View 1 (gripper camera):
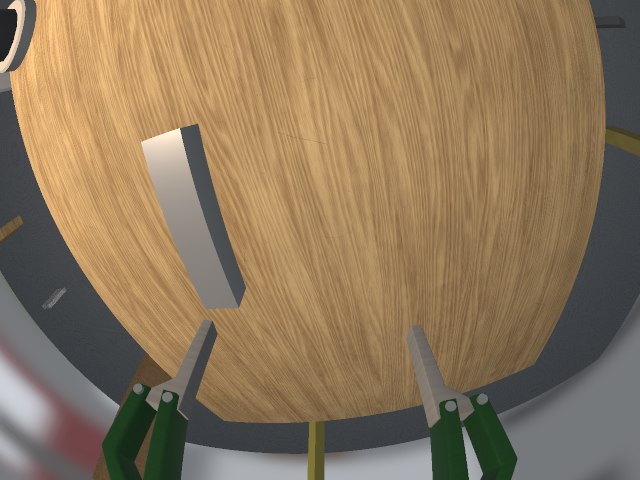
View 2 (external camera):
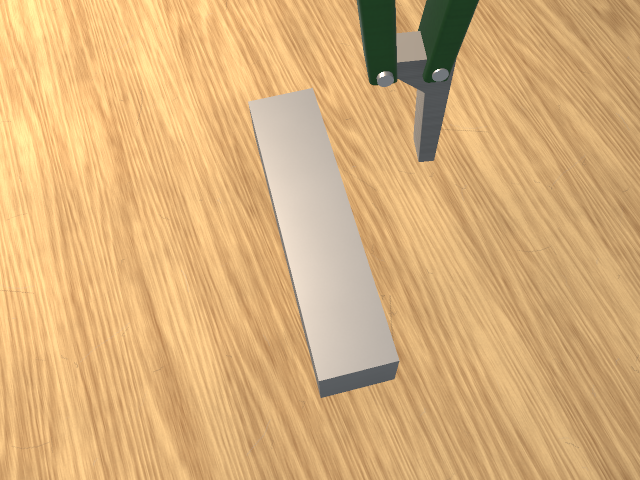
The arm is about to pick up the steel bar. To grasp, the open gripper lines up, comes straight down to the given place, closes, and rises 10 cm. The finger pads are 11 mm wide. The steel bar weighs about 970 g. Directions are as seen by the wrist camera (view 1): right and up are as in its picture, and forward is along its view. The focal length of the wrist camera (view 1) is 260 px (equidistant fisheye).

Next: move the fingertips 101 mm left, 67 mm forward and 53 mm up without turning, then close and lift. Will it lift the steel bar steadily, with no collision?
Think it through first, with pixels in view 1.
Open fingertips: [140, 229] and [241, 230]
Their height above the table: 10 mm
Way in: clear.
The fingers overlap it by 17 mm from their tips.
Width at the pads: 33 mm
Once gripped, the pads press on it head-on.
Weight: about 970 g
Center of mass: [197, 225], 5 mm horizontally from the middle of where it's gripped
The pads can hold that.
Answer: Yes.
